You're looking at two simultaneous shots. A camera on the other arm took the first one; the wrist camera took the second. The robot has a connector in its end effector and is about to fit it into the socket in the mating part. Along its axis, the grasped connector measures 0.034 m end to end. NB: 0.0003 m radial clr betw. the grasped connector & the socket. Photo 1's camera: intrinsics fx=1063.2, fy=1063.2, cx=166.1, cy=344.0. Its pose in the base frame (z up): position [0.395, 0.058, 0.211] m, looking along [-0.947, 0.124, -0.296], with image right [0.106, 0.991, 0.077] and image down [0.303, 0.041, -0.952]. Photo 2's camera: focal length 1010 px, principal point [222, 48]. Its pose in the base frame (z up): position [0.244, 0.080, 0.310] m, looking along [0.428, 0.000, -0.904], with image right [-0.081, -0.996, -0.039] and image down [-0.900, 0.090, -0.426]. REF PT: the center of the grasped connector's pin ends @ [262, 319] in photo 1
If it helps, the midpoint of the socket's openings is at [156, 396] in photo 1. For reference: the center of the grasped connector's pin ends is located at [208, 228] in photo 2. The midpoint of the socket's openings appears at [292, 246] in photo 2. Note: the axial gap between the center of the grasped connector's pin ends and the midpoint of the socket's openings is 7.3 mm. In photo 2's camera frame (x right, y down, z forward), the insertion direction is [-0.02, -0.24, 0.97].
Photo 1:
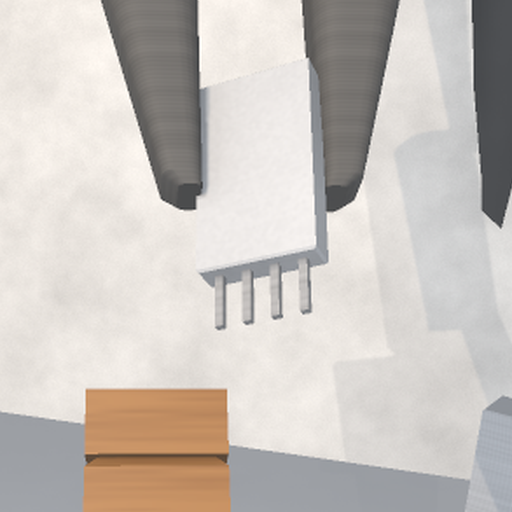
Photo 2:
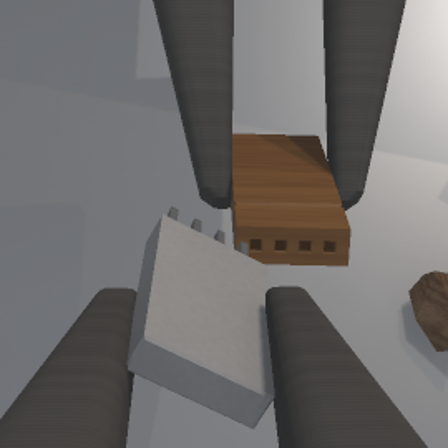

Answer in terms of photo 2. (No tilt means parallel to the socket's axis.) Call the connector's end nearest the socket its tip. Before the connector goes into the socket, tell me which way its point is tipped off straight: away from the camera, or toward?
Toward
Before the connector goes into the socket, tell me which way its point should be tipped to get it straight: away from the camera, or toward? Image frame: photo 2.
Away
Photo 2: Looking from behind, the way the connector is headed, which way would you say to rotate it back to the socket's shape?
Counterclockwise.
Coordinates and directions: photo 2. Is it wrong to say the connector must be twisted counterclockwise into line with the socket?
No
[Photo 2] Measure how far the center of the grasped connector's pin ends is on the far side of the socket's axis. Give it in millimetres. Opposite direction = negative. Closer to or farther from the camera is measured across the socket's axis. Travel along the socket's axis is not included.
-7.5
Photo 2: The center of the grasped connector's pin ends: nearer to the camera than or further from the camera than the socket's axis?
nearer
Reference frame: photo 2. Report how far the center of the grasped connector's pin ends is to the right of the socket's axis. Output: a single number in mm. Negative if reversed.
-11.3
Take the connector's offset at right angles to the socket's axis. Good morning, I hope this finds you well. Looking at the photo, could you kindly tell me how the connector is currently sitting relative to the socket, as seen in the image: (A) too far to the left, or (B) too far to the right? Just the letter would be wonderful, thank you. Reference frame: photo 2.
A
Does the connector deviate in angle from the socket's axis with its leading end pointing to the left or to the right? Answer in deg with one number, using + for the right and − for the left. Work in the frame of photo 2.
2.2
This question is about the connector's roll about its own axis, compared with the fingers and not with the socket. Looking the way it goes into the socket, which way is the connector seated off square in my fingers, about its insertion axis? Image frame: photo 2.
Clockwise
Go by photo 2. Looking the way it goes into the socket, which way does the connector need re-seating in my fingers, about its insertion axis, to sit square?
Counterclockwise
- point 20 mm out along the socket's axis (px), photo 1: [155, 244]
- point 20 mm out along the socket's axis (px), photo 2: [307, 317]
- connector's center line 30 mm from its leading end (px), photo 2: [200, 360]
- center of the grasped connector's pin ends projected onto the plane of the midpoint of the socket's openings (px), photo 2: [207, 206]
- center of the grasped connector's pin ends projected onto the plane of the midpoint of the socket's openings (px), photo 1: [265, 379]
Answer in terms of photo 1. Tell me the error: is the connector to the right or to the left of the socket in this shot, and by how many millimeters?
To the right, 12.6 millimeters
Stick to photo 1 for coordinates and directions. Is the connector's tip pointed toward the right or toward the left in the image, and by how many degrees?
Toward the left, 1.6°
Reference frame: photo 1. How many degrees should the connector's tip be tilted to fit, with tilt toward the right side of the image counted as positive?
1.6°
